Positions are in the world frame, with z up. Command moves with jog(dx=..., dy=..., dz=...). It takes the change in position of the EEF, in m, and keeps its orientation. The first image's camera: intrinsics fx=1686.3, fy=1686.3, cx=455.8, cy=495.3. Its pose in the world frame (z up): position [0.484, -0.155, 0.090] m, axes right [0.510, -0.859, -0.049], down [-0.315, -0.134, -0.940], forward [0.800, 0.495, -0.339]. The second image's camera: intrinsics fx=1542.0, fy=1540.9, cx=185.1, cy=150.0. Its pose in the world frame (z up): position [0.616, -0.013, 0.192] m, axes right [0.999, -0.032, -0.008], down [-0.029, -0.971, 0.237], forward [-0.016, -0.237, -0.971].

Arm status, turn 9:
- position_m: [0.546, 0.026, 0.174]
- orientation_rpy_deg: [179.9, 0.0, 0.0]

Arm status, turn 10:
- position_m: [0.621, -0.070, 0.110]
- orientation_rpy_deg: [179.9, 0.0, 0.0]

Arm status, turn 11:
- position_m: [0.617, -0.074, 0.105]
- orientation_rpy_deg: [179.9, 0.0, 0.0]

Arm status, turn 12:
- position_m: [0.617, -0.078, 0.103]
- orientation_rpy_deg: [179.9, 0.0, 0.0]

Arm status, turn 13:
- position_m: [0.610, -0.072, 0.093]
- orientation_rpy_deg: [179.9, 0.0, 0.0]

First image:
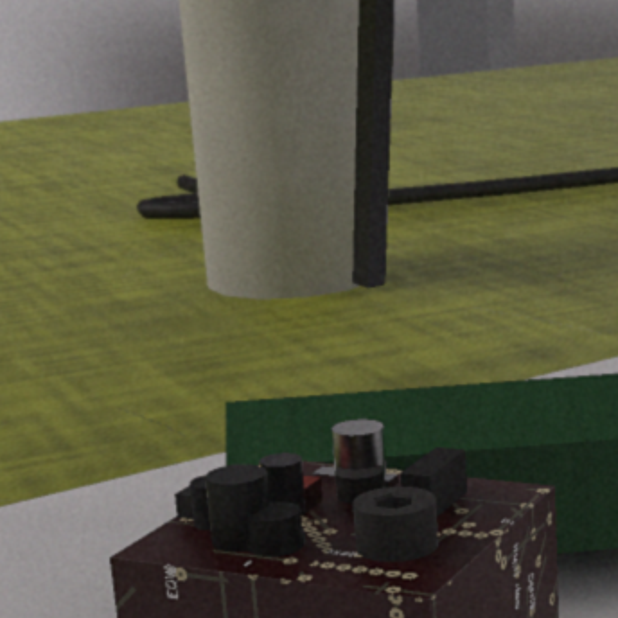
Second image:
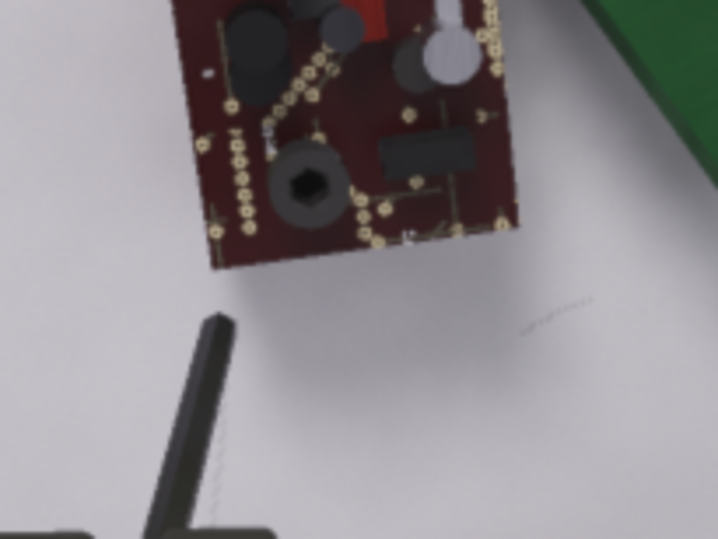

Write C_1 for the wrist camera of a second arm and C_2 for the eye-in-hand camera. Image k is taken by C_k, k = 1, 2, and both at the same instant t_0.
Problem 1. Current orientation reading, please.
[179.9, 0.0, 0.0]
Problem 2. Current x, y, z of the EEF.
[0.610, -0.072, 0.093]
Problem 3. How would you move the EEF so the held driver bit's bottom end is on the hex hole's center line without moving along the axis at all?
jog(dx=0.010, dy=0.006, dz=0.000)
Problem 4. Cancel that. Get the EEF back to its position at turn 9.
jog(dx=-0.064, dy=0.098, dz=0.081)
